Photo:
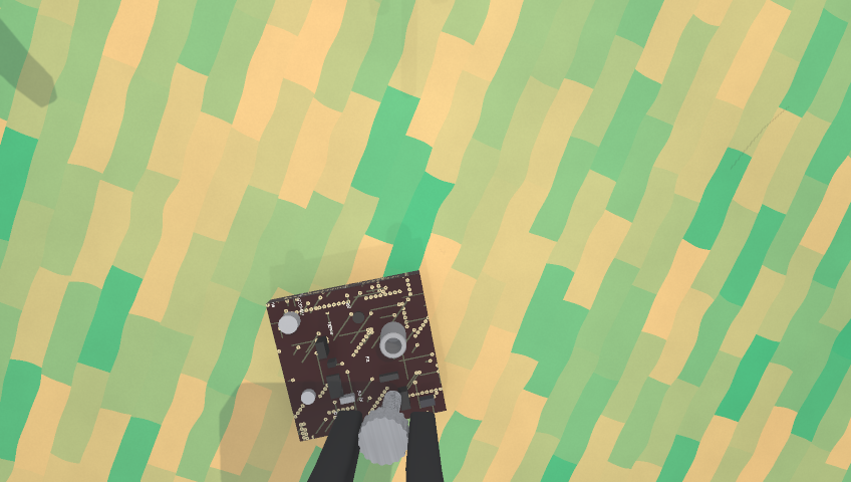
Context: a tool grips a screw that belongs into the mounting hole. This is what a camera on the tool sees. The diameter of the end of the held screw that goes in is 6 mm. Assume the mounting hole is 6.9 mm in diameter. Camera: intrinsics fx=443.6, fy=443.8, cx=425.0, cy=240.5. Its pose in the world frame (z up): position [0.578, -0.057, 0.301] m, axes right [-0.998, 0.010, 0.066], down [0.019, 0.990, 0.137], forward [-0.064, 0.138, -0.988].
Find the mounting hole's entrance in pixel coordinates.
(393, 345)
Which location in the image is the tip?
(392, 398)
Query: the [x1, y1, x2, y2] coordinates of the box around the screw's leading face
[384, 390, 401, 406]
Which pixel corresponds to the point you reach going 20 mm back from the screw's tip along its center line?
(385, 431)
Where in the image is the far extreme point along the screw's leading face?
(392, 406)
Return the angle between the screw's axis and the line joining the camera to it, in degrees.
28 deg
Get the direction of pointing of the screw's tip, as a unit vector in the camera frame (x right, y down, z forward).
[0.04, -0.13, 0.99]
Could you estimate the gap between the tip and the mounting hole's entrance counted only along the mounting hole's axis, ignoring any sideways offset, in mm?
31.4 mm
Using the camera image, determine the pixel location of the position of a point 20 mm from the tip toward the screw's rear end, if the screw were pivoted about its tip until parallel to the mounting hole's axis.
(392, 432)
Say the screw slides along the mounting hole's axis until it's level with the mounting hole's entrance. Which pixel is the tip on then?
(393, 360)
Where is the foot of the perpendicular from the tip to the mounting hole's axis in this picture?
(392, 381)
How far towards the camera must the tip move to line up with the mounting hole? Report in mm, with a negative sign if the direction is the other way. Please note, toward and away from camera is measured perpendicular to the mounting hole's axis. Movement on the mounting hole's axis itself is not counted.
+6.0
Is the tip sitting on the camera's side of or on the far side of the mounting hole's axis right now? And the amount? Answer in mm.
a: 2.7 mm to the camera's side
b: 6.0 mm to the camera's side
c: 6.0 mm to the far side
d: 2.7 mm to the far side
c
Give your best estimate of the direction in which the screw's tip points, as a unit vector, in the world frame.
[-0.10, 0.01, -0.99]
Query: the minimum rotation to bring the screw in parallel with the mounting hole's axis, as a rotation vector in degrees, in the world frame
[0, -6, 0]
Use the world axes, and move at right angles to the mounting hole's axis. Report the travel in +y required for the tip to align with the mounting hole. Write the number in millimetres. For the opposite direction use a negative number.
-6.0
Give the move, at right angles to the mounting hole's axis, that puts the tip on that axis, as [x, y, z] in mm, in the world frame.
[0.0, -6.0, 0.0]
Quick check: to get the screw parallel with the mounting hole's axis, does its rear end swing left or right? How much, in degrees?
Right, 6 deg
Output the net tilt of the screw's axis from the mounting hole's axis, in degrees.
6 deg
